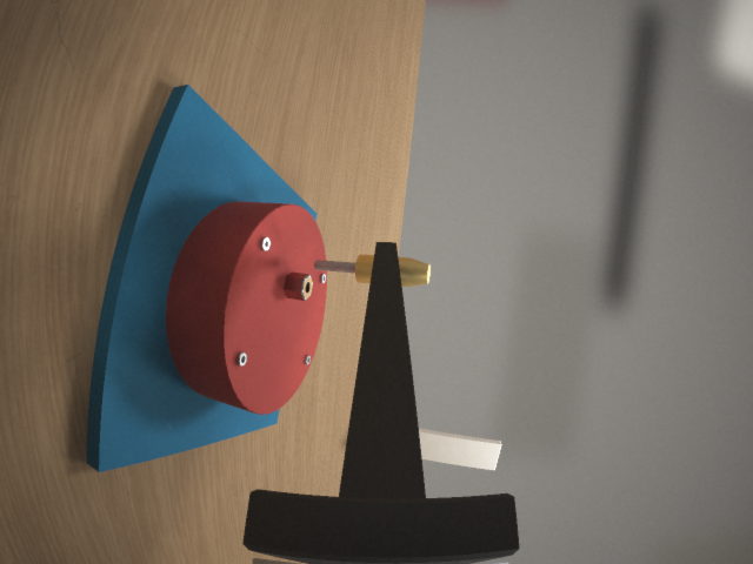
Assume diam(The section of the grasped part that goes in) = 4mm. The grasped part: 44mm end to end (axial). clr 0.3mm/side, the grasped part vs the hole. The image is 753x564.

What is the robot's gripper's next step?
Swing the grasped part's tail end 2 degrees toward the bottom of the picture, pivoting on its tip. Move the grasped part 9.3 mm toward the bottom of the picture and 1.0 mm to the far side. Then guide it straight in.
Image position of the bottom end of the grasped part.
x=315, y=264
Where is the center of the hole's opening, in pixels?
x=307, y=287
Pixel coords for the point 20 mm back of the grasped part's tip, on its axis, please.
x=364, y=268
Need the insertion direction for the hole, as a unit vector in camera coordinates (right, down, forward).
[-0.96, -0.13, 0.24]
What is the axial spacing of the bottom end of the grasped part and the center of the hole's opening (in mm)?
2.5 mm
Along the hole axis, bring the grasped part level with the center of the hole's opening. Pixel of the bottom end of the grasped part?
x=310, y=264
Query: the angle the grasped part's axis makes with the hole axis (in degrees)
3 degrees
